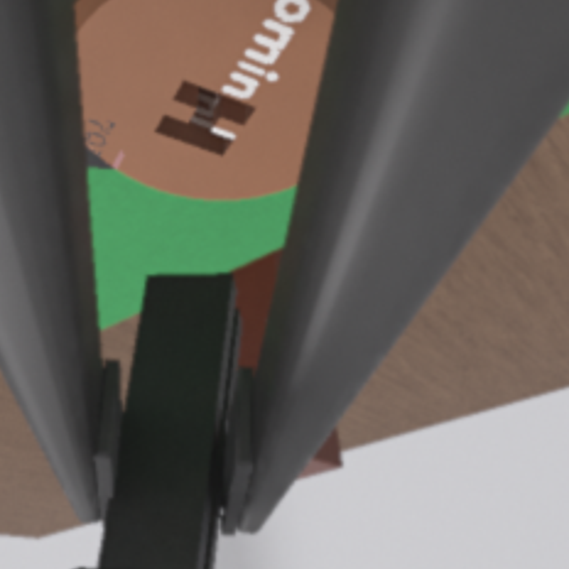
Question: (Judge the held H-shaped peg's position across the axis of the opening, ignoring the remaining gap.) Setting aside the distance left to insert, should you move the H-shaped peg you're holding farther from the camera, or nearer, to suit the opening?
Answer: Farther
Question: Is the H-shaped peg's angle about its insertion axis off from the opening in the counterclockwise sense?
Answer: Yes.
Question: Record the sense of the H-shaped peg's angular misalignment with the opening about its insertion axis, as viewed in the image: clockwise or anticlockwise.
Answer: anticlockwise
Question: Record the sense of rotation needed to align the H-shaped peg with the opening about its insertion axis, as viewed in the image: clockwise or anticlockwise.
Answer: clockwise
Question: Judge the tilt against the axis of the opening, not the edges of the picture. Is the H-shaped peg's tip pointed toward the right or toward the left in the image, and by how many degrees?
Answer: Toward the right, 2°
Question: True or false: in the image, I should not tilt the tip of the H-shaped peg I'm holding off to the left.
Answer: False
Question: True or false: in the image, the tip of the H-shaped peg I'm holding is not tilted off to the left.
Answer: True
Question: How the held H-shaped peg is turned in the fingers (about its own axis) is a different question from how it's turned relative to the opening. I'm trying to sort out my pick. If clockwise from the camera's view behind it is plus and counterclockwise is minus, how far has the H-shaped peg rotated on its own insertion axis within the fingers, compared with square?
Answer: -12°
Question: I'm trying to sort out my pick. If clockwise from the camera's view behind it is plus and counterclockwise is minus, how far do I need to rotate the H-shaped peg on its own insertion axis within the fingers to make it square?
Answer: 12°
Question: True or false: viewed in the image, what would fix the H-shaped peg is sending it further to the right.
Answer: False
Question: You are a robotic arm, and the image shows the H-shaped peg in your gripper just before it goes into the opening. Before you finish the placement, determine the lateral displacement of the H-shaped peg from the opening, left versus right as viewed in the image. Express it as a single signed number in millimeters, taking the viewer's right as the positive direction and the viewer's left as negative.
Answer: +2 mm
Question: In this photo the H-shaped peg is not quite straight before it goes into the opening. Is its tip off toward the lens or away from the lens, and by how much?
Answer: Away from the lens, 5°
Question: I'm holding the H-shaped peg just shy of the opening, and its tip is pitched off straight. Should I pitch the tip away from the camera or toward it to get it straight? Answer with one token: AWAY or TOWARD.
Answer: TOWARD
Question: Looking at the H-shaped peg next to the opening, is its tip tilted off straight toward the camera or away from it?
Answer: Its tip is tilted off away from the camera.
